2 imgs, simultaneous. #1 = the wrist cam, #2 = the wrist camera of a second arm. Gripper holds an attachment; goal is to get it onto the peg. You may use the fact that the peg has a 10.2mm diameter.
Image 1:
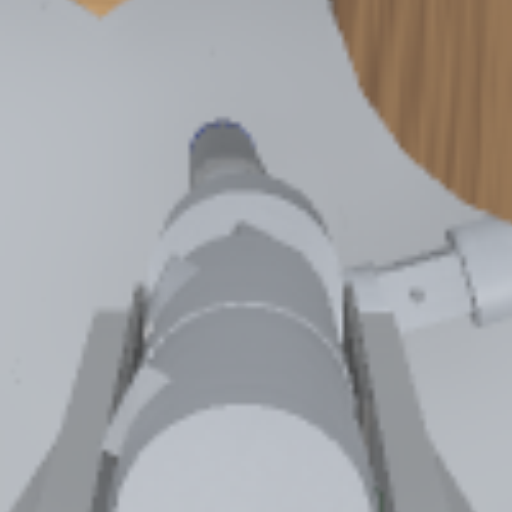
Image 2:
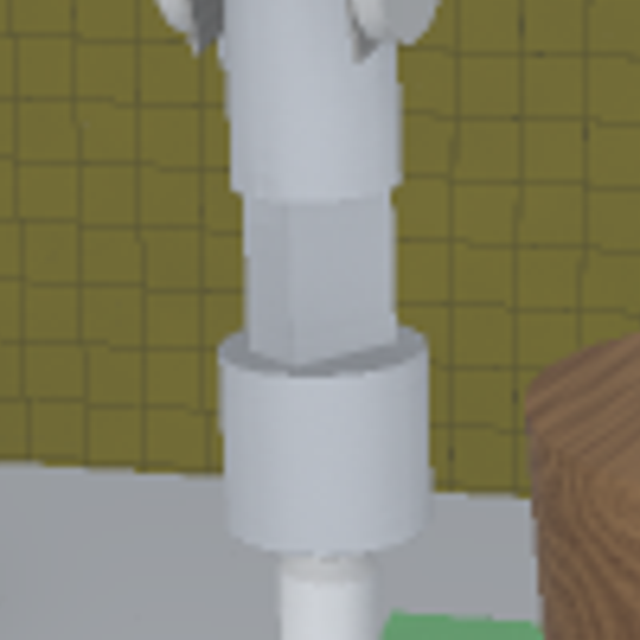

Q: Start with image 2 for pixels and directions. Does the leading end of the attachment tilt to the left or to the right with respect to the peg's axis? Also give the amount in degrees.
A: right, 1.9 degrees
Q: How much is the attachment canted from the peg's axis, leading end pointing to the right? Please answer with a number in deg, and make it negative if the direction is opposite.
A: 1.9
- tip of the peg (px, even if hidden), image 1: (243, 254)
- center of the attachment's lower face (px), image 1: (244, 258)
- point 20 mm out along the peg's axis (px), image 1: (250, 284)
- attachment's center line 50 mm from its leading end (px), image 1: (243, 356)
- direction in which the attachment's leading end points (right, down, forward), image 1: [0.03, -0.09, 1.00]
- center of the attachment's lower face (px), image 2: (329, 521)
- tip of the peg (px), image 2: (329, 547)
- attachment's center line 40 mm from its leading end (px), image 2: (314, 137)
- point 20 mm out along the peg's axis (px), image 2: (328, 361)
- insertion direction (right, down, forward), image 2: [0.01, 0.96, 0.29]
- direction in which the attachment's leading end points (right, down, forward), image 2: [0.04, 0.96, 0.27]
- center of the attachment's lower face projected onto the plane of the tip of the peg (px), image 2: (329, 547)
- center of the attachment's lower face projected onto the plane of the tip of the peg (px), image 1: (243, 254)
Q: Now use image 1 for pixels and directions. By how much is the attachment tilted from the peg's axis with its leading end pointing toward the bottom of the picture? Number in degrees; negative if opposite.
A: 0.0
